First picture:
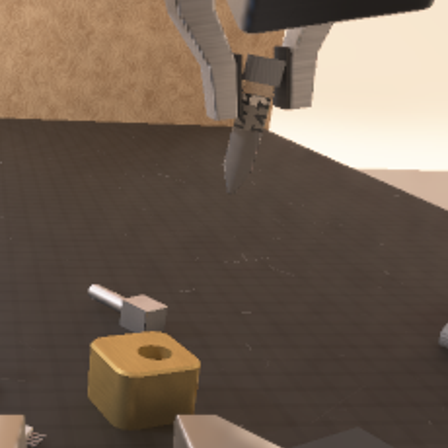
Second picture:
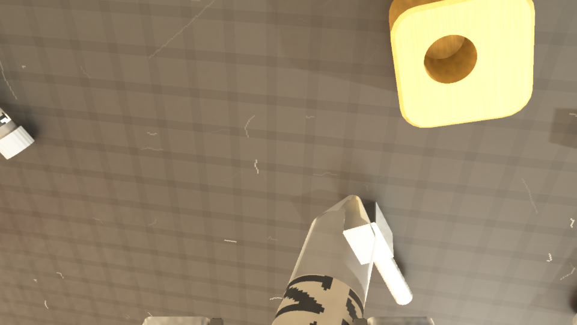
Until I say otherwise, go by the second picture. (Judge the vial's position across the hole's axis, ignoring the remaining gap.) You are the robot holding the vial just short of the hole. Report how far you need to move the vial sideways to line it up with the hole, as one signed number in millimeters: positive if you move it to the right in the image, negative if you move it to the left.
+25.5 mm
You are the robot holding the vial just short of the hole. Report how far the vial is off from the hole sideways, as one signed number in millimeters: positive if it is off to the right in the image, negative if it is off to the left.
-25.5 mm
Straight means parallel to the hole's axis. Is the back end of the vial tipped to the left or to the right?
left
